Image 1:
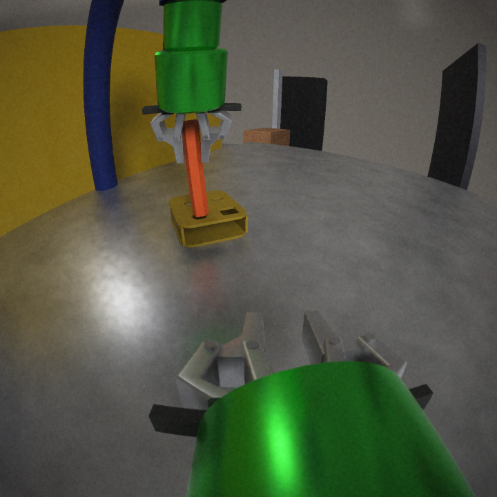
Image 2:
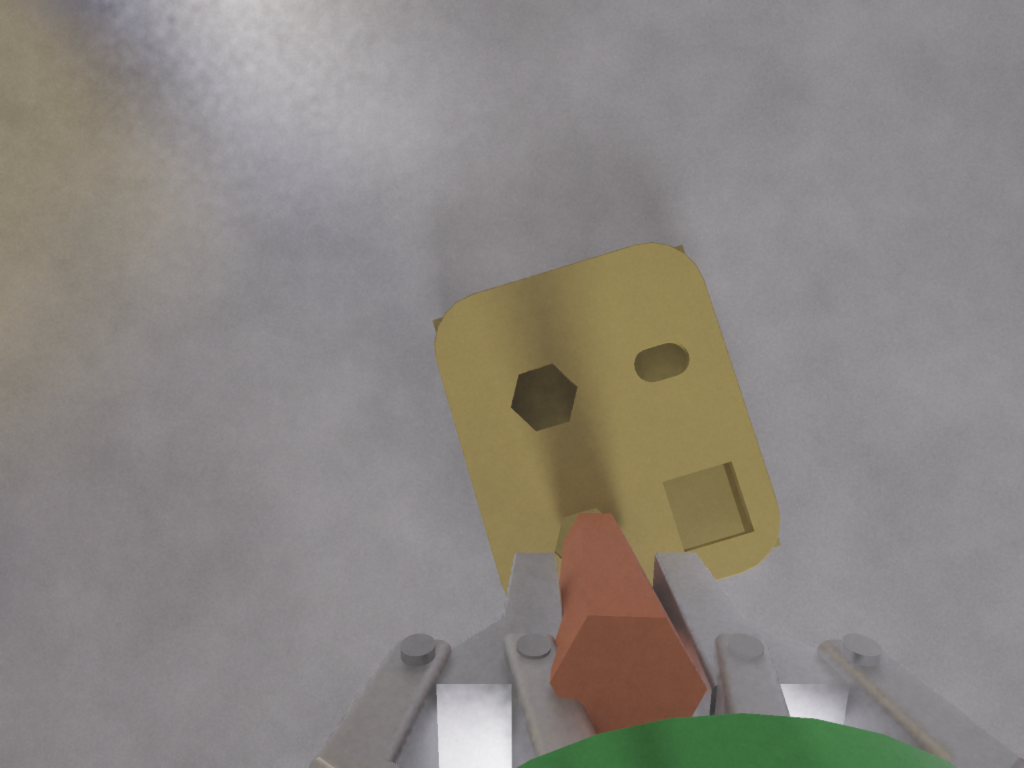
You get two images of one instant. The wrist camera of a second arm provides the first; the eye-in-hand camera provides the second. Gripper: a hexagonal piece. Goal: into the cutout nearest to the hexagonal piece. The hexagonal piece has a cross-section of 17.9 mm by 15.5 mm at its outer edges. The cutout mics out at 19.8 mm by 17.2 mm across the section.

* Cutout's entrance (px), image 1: (199,215)
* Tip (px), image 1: (200,213)
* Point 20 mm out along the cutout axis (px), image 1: (198,199)
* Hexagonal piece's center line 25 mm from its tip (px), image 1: (197,192)
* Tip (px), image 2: (595,541)
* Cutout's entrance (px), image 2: (588,542)
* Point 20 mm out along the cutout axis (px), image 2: (595,556)
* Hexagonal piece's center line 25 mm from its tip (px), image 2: (599,558)
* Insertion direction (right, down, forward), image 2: [0.03, 0.07, 1.00]
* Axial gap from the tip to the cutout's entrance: 2.2 mm
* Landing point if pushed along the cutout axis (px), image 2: (594,539)
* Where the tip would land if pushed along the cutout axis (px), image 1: (201,215)

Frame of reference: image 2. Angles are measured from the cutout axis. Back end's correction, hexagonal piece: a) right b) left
a

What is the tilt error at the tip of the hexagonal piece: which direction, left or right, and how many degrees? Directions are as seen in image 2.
Right, 4°

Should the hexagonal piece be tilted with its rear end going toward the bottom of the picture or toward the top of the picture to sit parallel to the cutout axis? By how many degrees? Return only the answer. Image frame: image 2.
1° down

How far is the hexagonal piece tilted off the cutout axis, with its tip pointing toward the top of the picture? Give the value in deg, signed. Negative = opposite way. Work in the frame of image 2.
-1

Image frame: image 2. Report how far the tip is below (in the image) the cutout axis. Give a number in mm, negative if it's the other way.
-0.7

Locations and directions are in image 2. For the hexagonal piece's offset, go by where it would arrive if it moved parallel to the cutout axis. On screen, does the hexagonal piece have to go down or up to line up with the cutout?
Down

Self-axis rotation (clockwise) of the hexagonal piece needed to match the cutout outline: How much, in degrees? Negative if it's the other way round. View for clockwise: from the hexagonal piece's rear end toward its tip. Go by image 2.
-17

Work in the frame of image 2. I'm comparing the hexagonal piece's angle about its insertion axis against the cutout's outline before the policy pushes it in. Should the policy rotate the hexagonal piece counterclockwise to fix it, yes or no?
Yes.
